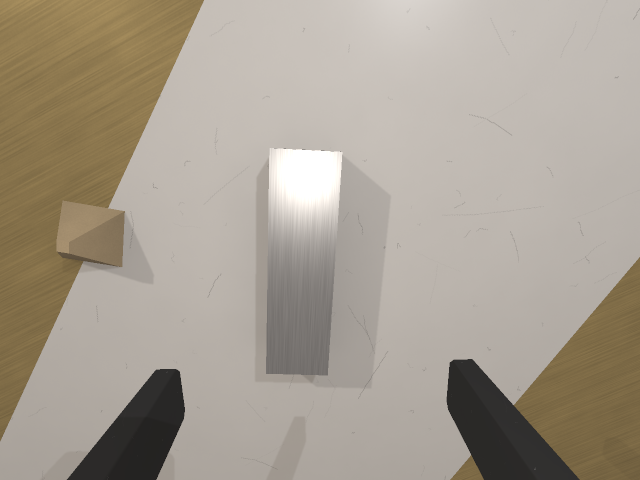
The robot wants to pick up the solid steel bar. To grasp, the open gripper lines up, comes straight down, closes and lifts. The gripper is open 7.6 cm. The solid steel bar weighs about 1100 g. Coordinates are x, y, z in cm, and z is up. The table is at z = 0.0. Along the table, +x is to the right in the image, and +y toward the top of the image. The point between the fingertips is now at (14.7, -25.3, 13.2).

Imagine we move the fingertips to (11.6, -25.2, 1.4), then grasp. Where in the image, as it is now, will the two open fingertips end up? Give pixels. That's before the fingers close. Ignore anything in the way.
(199, 261) and (325, 257)

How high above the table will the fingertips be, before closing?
1.4 cm

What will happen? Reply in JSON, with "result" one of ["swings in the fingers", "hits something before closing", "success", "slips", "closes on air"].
{"result": "hits something before closing"}
